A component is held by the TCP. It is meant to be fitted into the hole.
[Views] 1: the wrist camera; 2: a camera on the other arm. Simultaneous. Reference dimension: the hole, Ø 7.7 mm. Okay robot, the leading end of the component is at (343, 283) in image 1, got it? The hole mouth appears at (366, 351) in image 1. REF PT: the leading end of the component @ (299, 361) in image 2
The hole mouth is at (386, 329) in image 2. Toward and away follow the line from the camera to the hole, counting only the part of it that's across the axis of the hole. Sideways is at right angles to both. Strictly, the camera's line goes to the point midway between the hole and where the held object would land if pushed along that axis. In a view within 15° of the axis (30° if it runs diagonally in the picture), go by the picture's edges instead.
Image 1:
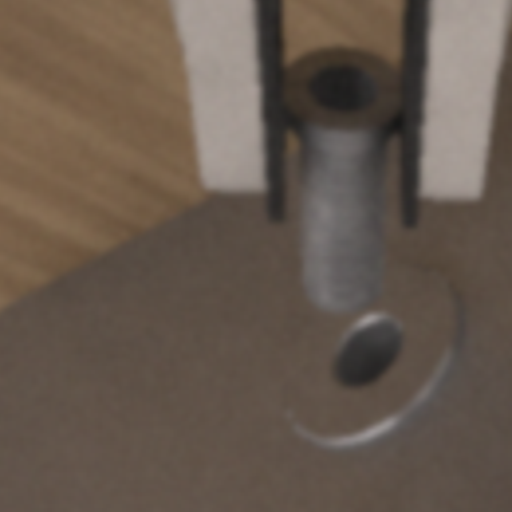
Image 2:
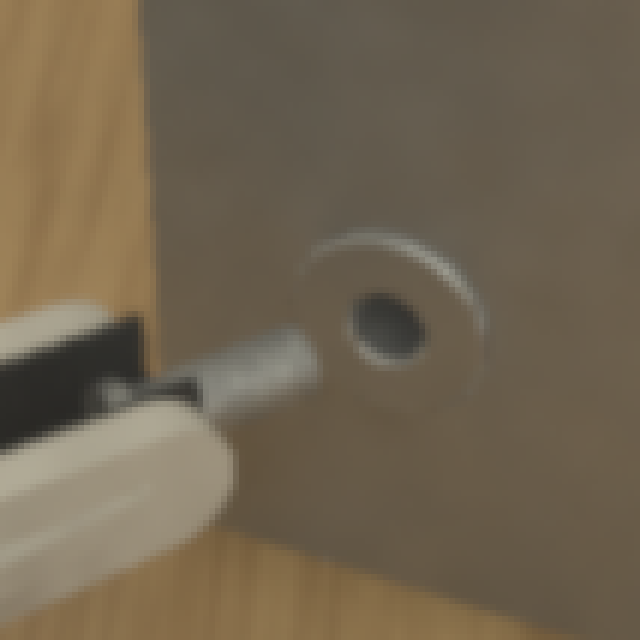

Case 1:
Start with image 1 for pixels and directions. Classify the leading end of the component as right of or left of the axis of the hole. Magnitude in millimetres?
Right, 2.6 mm

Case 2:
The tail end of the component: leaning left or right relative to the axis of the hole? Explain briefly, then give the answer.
Leading end at (343, 283)
10 mm back along its center line: (343, 192)
If it were straight, that would be at (274, 207)
The difference has a component of 60.8 px right
At about 12.41 px/mm, that's 60.8 / 12.41 = 4.9 mm
Its tail end leans asin(4.9 / 10) = 29° that way, so its leading end points left
So: Right

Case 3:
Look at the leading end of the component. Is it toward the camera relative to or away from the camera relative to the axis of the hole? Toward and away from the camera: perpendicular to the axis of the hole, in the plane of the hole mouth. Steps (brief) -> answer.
Image 1: leading end at (343, 283), hole at (366, 351)
Image 2: leading end at (299, 361), hole at (386, 329)
Let g be the gap along the axis, d the offset away from image 1's camera, and s the offset to the right in image 1
s ≈ 2.6 mm
In image 1 it looks 5.5 mm out along the axis: 0.78 g + 0.62 d - 0.01 s = 5.5
In image 2 it looks -4.9 mm across the axis (right is positive): 0.82 d - 0.57 s = -4.9
Solving: g = 10.4 mm, d = -4.2 mm
So: Toward
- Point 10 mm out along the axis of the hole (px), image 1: (305, 285)
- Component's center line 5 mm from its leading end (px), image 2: (252, 379)
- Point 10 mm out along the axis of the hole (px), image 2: (344, 390)
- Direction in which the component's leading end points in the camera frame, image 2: [0.86, -0.37, 0.35]
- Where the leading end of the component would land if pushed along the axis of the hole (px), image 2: (344, 299)
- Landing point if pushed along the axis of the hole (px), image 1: (405, 352)
